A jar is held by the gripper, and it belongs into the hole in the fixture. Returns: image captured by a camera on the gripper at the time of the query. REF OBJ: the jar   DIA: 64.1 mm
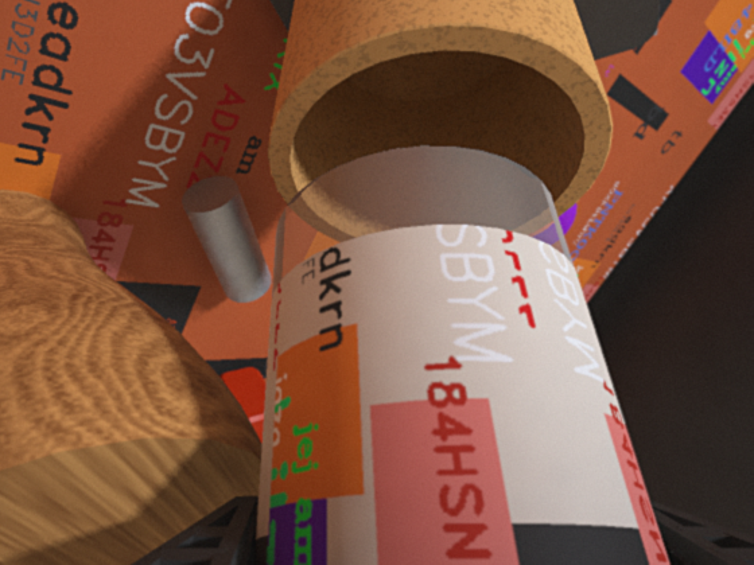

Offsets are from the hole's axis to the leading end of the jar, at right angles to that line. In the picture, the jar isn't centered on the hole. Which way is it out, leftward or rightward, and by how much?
Leftward, 5.3 mm
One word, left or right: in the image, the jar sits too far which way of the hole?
left
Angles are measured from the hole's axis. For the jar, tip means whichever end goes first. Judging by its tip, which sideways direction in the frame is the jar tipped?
Left
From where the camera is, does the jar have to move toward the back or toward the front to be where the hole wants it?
front
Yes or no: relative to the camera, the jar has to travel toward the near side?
Yes
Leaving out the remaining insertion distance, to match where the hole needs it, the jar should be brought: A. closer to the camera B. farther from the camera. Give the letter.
A
